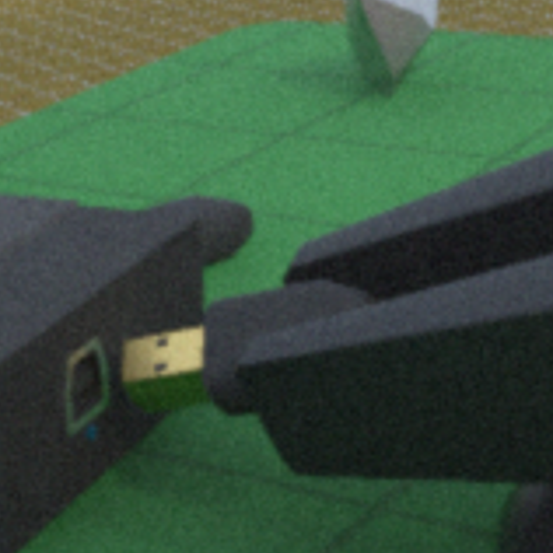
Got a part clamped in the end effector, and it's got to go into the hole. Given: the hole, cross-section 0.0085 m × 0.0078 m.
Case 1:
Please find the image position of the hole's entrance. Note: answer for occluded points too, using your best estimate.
[86, 383]
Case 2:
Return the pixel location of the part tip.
[135, 373]
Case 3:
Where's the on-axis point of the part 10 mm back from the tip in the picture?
[205, 361]
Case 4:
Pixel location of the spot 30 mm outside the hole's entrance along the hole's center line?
[308, 415]
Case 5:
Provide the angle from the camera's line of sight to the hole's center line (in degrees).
62.8°
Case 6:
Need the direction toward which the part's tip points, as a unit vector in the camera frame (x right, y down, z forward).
[-0.85, 0.18, 0.49]
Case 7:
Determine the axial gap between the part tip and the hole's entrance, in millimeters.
4.0 mm
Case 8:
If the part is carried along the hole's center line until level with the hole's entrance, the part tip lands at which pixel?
[107, 370]
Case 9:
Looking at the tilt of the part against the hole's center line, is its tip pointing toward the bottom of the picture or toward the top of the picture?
down
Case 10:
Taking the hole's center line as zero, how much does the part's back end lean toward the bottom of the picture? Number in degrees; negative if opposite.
-15.9
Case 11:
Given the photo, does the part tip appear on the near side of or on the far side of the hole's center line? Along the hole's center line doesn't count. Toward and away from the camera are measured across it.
far side
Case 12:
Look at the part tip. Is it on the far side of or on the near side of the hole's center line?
far side
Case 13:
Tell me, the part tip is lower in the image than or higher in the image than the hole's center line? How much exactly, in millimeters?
higher, 2.1 mm
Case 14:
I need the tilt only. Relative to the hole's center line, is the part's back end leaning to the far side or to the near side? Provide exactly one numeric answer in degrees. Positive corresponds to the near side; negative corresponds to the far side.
1.9
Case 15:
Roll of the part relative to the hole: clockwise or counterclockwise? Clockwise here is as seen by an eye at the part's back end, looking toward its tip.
counterclockwise
